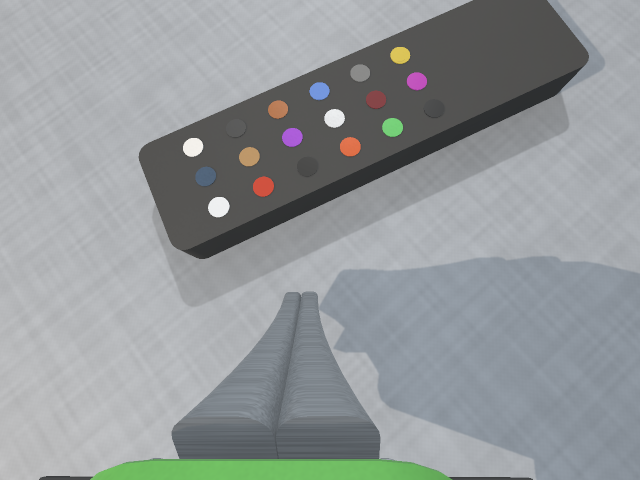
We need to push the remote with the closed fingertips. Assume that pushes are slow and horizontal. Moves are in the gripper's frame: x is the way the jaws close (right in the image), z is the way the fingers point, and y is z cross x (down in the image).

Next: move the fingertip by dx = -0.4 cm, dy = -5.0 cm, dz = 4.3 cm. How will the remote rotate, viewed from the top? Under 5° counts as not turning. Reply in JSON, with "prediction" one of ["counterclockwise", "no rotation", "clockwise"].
{"prediction": "clockwise"}

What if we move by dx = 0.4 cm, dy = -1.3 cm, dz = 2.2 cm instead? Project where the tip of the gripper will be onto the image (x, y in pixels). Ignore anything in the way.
(316, 237)
